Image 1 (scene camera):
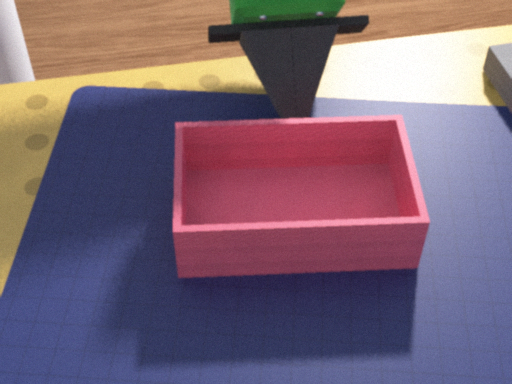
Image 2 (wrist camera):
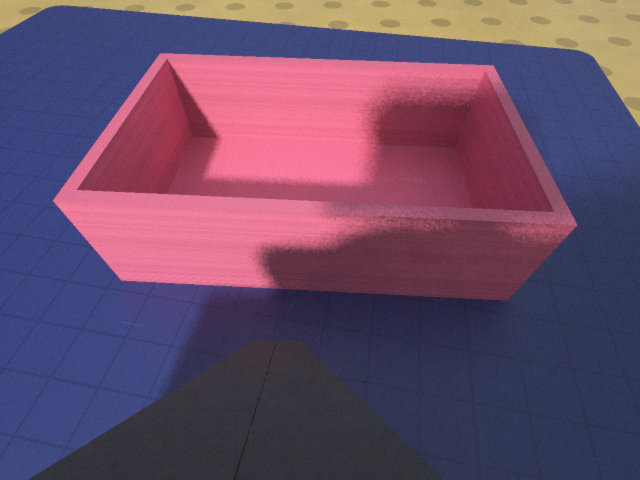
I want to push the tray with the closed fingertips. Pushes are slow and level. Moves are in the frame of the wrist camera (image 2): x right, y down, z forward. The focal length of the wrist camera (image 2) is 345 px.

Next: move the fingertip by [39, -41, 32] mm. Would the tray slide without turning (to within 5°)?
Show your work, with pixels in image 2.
The push goes from [277, 359] to [396, 216].
In image 2, it goes mostly up.
The center of mass is at [318, 177]. Projected to the push's height, it's at [318, 189].
The push's line passes right of the center of mass.
Pushing up, right of the center of mass, turns it counterclockwise.
Answer: No

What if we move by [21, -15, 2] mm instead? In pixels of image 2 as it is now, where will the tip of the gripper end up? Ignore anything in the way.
[355, 302]

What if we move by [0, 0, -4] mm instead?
[275, 363]

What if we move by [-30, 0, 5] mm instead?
[174, 353]

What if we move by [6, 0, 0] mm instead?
[301, 359]
